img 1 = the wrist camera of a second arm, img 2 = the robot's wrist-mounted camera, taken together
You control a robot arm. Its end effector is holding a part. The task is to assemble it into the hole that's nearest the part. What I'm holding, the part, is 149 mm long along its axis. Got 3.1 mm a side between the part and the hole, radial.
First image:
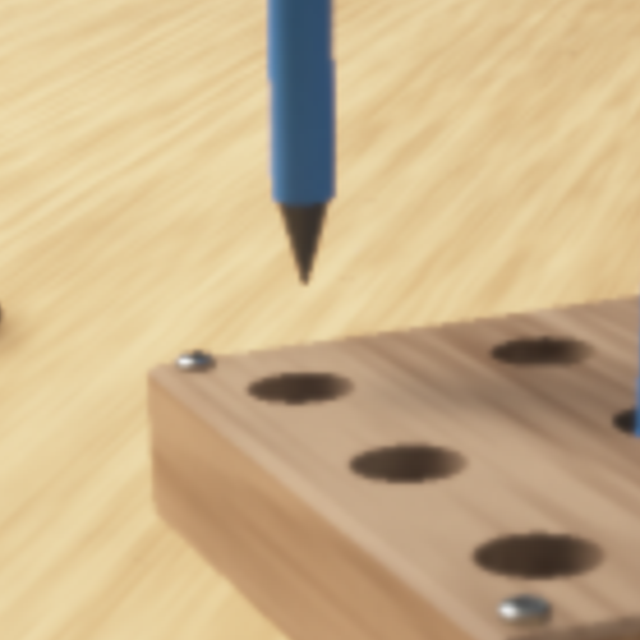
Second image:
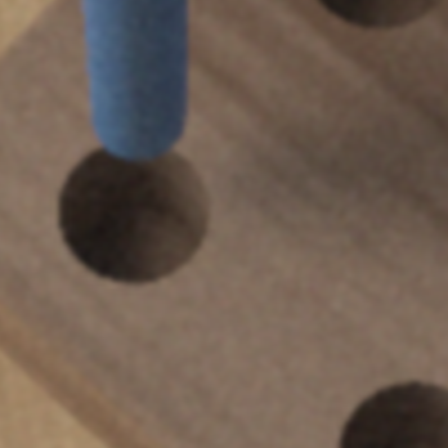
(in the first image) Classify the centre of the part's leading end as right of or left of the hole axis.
Right
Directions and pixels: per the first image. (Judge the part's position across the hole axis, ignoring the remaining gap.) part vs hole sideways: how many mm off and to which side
0.8 mm, right
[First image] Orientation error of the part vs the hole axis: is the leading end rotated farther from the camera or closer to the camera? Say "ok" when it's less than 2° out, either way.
ok
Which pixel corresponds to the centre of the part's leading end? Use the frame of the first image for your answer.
(305, 284)
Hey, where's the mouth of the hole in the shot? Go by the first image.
(301, 387)
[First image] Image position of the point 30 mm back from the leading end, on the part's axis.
(300, 39)
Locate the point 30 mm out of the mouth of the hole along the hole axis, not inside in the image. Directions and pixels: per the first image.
(295, 153)
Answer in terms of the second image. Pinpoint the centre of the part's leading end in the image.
(140, 160)
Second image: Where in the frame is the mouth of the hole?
(133, 211)
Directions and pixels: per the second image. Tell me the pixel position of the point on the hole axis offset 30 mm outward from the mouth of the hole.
(127, 92)
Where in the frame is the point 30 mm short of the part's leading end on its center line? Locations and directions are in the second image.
(136, 29)
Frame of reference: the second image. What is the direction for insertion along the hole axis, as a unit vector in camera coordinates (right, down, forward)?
[0.03, 0.41, 0.91]
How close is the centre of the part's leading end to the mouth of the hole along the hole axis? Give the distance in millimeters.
13.6 mm
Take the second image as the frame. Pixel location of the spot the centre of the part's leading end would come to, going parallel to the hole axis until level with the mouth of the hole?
(142, 211)
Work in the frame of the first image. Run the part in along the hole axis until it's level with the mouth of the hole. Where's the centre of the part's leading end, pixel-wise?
(307, 388)
